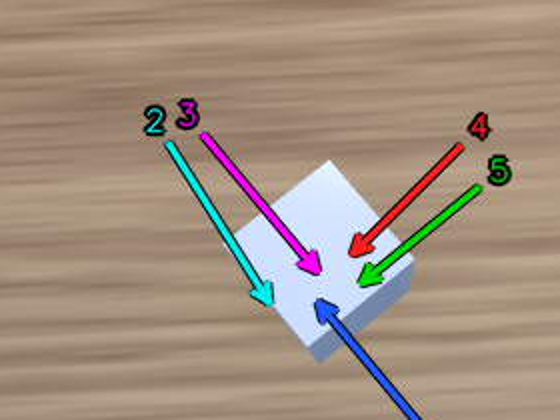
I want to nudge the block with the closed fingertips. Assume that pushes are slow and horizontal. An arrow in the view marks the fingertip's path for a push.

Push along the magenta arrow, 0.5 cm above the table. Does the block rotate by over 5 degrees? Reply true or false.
false
